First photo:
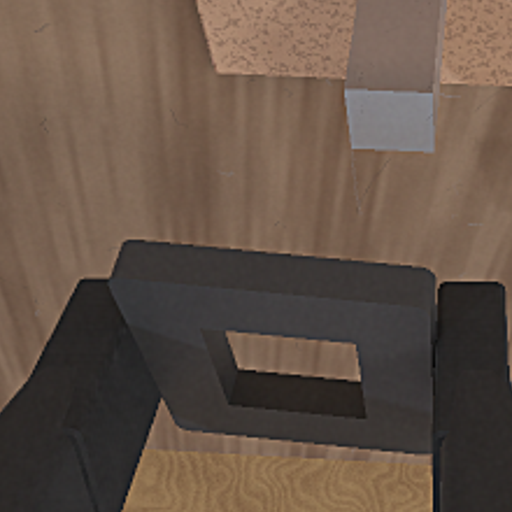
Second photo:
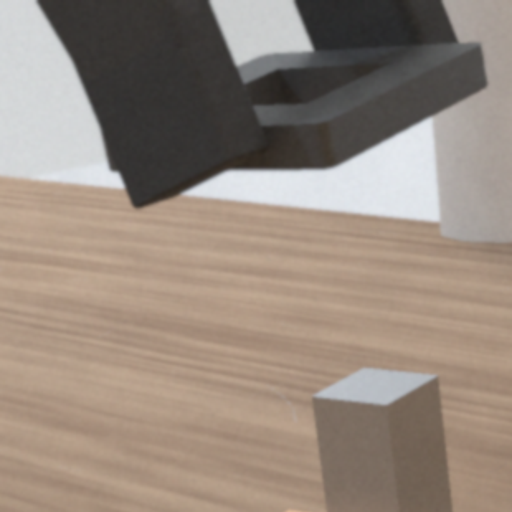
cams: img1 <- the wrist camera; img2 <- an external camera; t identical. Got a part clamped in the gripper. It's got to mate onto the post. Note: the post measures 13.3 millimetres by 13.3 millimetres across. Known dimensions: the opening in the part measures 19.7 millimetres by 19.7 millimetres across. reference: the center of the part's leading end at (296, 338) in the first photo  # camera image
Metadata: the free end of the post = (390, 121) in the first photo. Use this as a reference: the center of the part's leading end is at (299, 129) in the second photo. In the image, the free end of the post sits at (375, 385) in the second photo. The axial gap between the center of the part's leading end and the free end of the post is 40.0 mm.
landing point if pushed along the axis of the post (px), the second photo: (334, 405)

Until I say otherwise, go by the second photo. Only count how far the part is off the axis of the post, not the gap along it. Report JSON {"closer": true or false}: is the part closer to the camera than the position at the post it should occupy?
{"closer": true}

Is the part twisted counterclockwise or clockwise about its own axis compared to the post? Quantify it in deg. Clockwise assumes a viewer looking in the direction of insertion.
0°
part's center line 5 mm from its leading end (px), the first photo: (289, 369)
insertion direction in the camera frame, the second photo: [0.13, 0.93, 0.35]

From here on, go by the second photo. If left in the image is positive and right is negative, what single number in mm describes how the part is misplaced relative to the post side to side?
+6.1 mm

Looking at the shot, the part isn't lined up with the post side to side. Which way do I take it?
Right
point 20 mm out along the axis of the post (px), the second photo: (359, 253)
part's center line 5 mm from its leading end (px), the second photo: (292, 93)
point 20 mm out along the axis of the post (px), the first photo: (378, 225)

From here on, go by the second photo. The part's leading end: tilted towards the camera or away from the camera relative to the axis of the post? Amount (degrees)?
1° away

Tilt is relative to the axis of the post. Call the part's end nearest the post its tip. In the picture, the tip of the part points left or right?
right
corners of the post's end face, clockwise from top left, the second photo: (311, 396), (364, 367), (438, 375), (386, 404)
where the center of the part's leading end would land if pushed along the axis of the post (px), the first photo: (331, 116)
